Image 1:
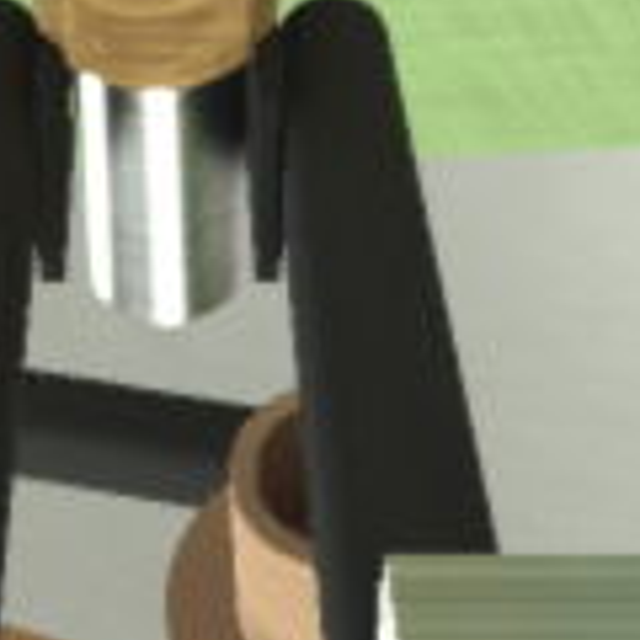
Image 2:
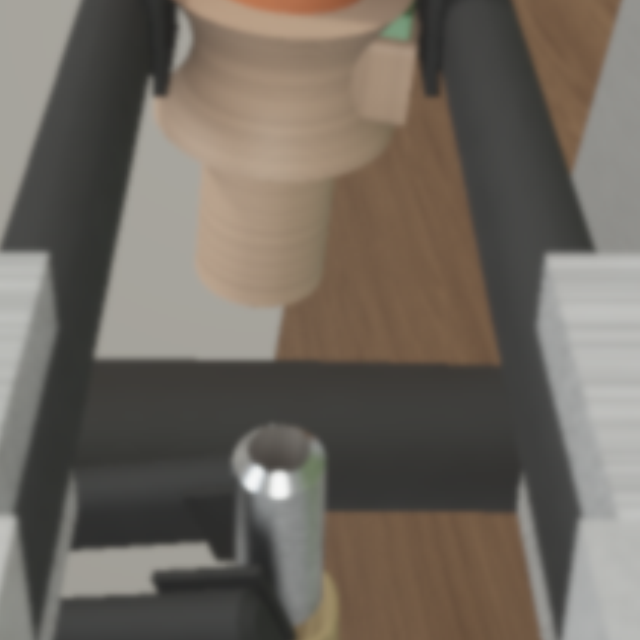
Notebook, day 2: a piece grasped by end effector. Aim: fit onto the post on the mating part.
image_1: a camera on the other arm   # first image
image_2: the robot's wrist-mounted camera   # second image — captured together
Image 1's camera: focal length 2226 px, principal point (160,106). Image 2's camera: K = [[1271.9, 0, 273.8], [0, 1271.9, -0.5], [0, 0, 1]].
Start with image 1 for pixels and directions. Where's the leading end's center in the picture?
(334,471)
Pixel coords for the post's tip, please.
(168,274)
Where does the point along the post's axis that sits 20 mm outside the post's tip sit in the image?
(176,436)
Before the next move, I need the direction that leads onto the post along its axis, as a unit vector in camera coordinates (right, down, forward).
[-0.03, -0.67, -0.74]
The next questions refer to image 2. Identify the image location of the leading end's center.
(258,266)
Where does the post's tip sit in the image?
(279,449)
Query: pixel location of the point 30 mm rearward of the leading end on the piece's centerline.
(279,51)
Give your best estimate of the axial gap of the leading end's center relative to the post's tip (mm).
17.1 mm
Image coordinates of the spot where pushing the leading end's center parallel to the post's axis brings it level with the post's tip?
(260,373)
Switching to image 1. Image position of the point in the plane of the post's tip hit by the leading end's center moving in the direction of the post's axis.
(340,331)
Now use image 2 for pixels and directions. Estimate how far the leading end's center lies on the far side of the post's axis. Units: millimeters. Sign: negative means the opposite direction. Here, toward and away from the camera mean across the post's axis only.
12.6
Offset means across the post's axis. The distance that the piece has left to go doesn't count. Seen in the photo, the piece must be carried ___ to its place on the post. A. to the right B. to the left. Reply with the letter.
A
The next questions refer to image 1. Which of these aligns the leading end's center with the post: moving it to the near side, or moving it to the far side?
Far side
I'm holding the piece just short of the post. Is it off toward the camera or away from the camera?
It's off toward the camera.
